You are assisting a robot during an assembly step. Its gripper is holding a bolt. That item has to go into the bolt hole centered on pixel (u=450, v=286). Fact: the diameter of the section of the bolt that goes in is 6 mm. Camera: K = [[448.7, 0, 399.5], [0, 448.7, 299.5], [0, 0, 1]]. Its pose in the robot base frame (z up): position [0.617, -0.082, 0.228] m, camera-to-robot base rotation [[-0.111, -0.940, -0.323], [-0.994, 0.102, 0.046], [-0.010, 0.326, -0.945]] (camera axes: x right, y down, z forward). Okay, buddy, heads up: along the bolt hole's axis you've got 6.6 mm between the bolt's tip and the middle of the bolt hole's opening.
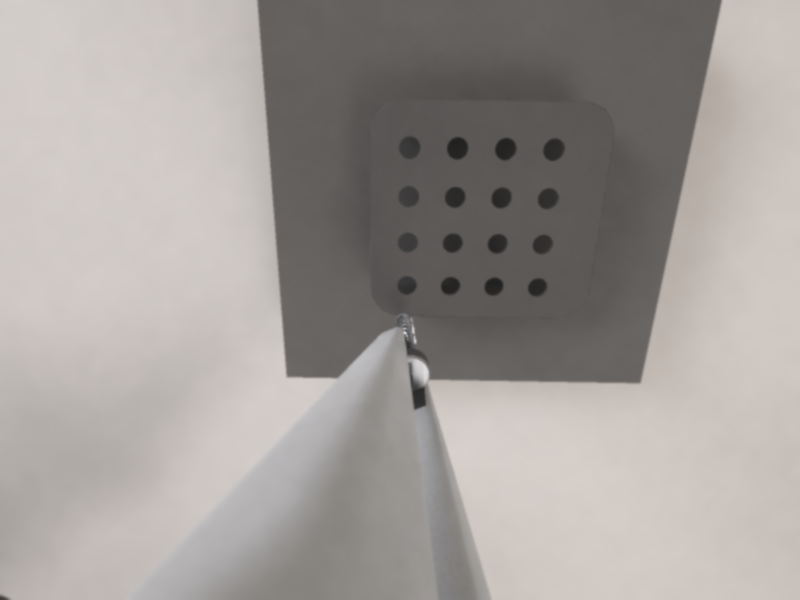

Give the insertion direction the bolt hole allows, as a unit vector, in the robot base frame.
[0.00, 0.00, -1.00]

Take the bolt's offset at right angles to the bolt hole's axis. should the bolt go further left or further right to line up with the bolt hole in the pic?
further right

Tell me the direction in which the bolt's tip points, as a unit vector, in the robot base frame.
[0.01, 0.04, -1.00]

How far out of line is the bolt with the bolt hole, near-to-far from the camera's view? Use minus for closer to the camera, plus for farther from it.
+8 mm

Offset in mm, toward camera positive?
-8 mm

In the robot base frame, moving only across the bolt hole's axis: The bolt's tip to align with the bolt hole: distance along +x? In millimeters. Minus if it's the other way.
+9
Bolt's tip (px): (403, 320)
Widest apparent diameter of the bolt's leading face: 16 px
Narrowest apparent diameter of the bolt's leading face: 15 px
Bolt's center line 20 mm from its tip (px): (406, 344)
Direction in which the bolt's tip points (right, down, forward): [-0.04, -0.33, 0.94]
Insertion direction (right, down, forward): [0.01, -0.33, 0.95]
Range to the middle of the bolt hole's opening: 16.3 cm
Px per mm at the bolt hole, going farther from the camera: 2.6
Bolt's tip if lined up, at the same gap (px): (452, 291)
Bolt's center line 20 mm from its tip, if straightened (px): (403, 344)
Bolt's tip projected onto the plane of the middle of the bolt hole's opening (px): (403, 314)
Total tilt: 3°
